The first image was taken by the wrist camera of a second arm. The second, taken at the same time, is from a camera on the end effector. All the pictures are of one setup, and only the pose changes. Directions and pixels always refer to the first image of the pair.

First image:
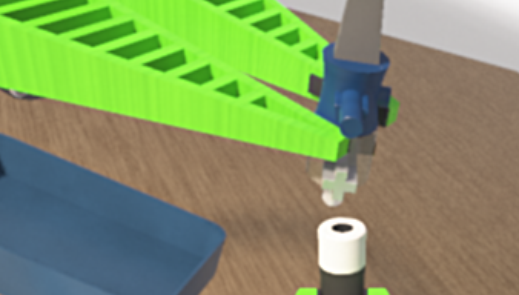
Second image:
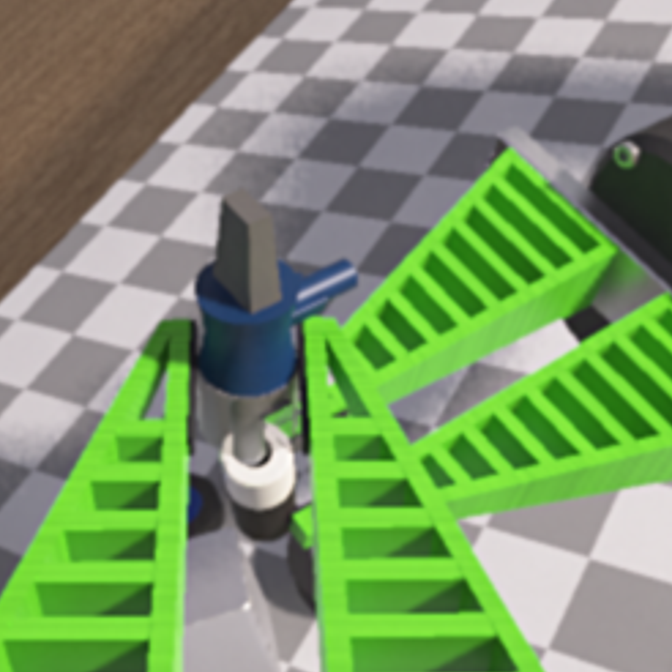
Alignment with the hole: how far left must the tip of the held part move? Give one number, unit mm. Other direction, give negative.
-2.4
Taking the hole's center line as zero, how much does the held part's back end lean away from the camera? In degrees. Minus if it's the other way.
-11
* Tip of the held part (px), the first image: [332, 201]
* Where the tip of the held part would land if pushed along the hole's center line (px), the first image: [332, 223]

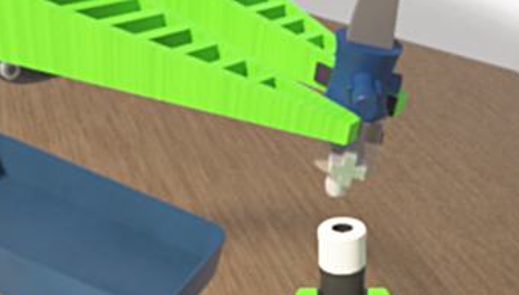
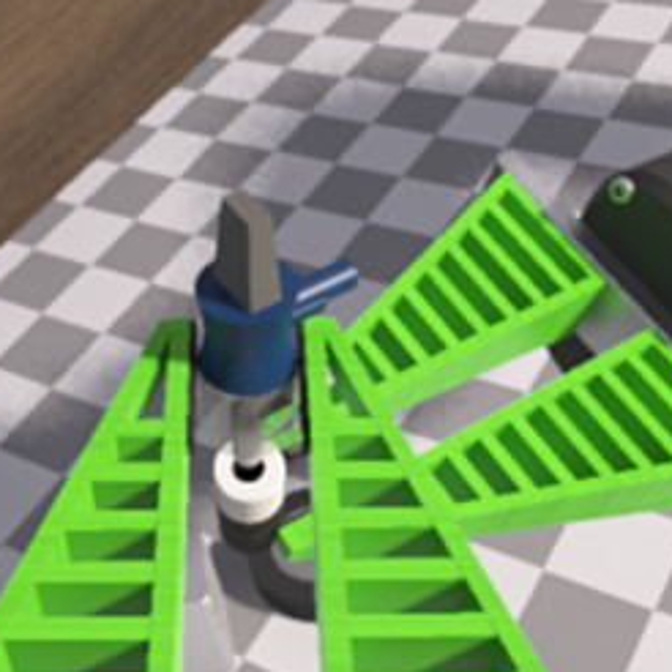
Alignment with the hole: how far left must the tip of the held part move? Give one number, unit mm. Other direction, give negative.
-1.7
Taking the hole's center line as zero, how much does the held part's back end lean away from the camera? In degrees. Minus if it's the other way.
-8
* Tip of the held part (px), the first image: [334, 192]
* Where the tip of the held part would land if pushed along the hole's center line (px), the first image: [335, 226]

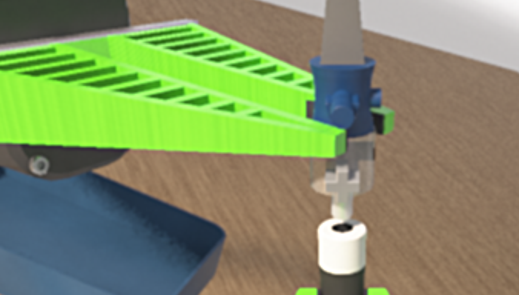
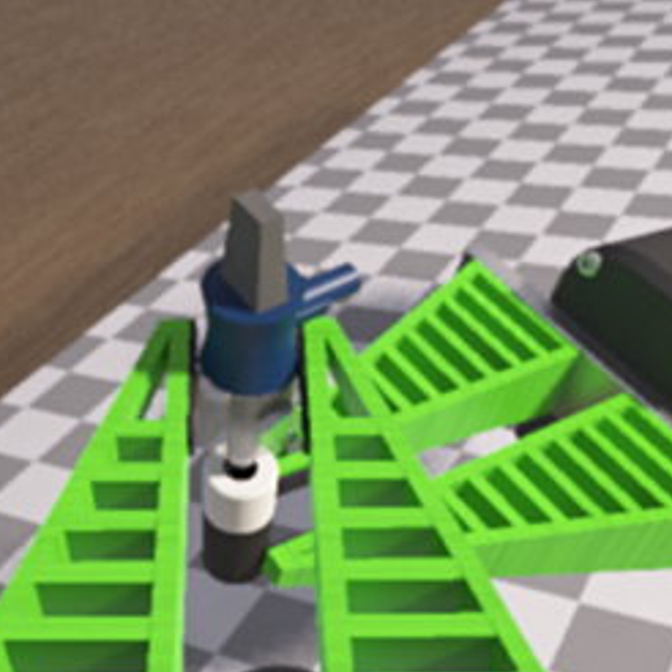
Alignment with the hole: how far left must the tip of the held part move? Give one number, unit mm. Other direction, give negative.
-0.1
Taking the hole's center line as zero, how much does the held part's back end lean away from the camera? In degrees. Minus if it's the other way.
0
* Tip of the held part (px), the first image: [342, 216]
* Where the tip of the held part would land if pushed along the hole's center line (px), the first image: [342, 227]

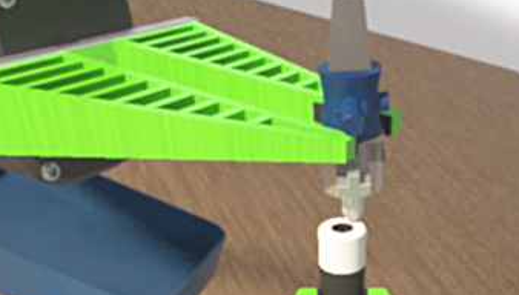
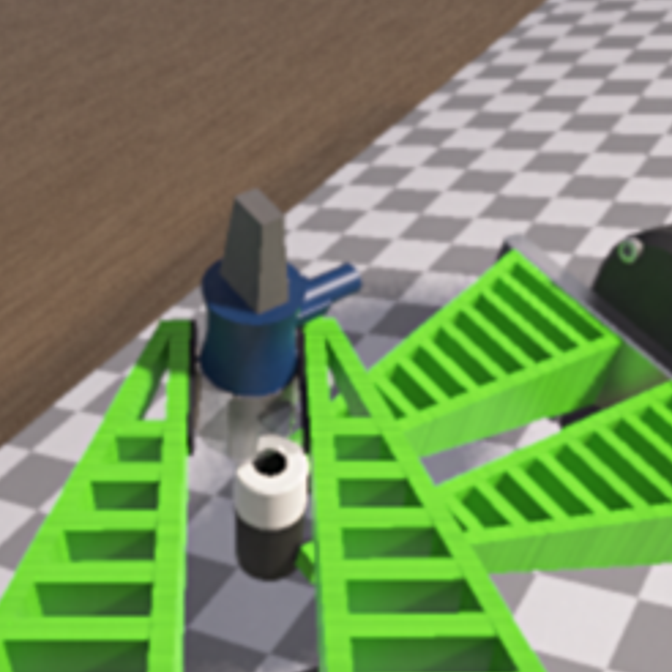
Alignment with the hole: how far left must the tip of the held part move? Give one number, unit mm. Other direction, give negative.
2.5
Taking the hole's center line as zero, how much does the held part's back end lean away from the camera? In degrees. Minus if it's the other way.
-3
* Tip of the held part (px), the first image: [353, 216]
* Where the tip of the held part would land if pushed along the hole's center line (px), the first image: [353, 221]

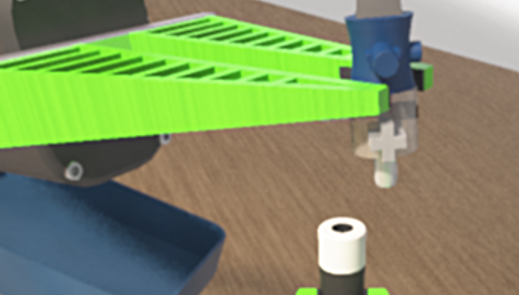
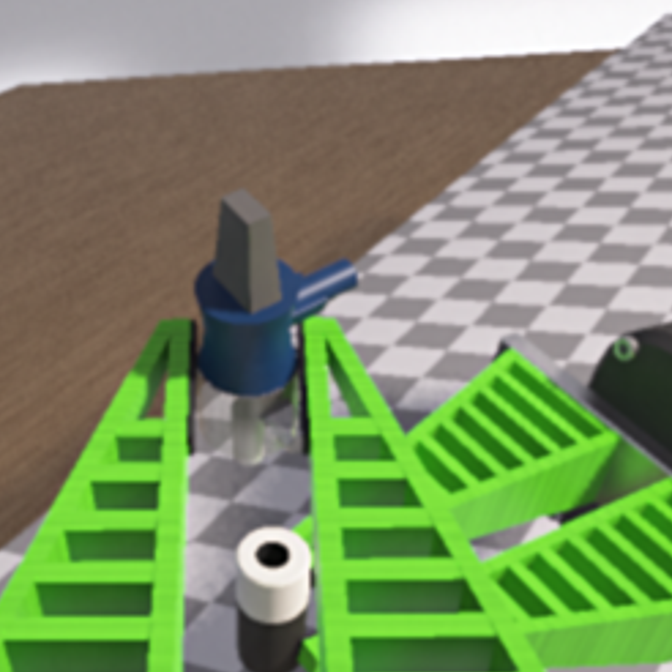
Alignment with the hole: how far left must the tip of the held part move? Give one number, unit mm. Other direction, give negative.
9.8
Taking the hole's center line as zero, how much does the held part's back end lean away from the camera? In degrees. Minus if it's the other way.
3
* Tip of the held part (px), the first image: [386, 184]
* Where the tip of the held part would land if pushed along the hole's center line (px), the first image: [384, 231]

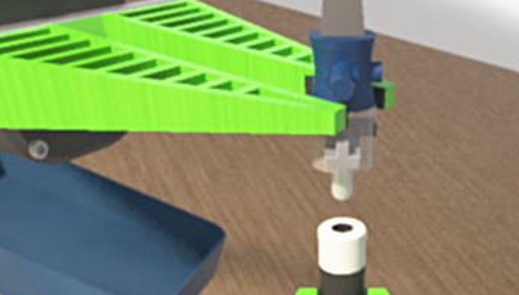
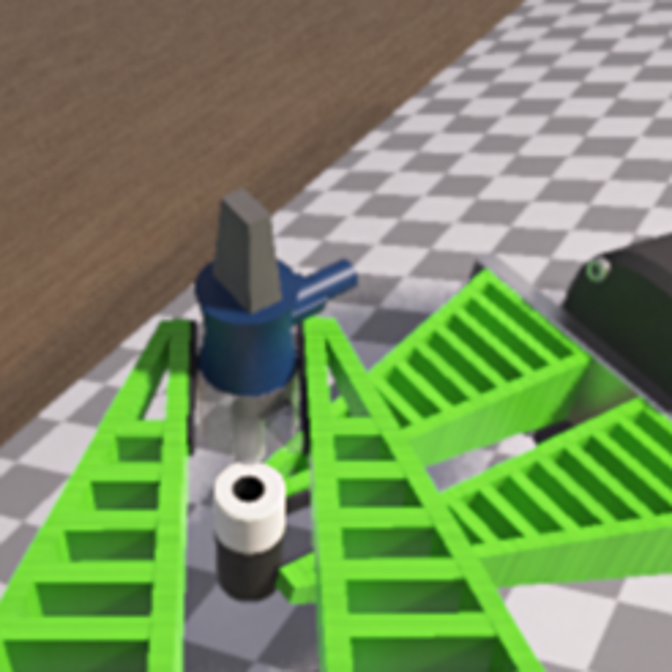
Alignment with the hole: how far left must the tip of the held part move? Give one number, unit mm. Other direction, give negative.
0.0
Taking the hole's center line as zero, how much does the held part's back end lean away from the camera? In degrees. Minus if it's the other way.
0
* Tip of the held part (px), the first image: [342, 195]
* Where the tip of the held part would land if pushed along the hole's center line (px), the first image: [342, 227]
